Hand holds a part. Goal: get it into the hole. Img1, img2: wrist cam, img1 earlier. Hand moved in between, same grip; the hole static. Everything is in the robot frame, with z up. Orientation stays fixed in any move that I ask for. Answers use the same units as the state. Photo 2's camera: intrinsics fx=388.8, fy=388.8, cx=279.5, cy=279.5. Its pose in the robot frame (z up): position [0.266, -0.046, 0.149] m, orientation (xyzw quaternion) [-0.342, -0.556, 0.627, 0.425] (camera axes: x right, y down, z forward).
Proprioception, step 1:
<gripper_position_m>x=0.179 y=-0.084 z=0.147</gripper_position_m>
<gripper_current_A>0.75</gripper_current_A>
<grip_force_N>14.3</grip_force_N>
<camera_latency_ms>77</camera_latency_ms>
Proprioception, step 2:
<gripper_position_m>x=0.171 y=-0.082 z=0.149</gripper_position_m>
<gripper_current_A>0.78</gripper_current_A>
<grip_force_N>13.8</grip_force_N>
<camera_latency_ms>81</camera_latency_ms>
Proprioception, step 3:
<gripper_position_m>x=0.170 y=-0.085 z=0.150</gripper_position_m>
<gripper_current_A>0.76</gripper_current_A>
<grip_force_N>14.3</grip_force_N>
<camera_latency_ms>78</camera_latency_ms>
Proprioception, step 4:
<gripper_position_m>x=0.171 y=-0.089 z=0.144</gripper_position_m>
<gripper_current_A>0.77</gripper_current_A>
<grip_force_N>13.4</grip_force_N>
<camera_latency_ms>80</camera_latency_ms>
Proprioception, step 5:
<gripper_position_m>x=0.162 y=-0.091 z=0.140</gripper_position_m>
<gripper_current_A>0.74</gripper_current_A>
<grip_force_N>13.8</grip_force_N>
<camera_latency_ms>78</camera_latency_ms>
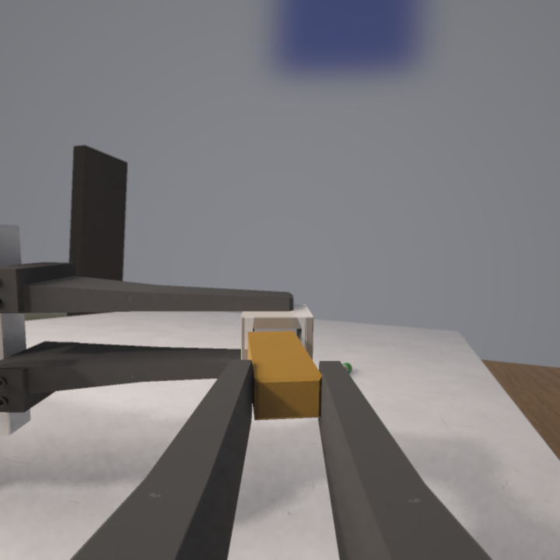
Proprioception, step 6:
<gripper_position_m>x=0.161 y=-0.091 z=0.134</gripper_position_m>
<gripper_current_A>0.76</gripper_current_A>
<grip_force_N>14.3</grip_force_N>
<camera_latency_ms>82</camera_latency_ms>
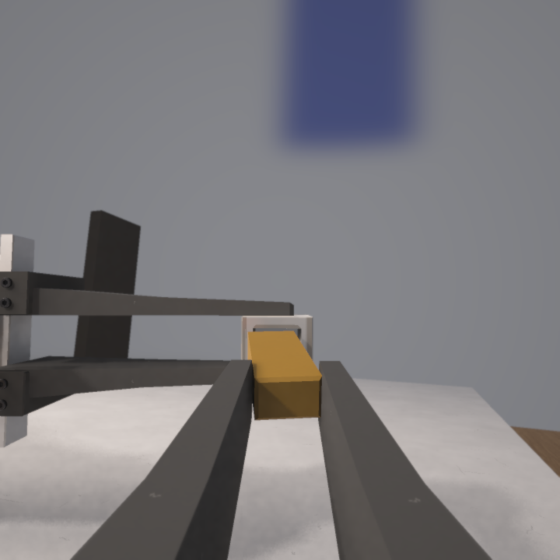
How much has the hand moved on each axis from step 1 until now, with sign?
x=-0.018 y=-0.007 z=-0.013
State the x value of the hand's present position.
0.161 m
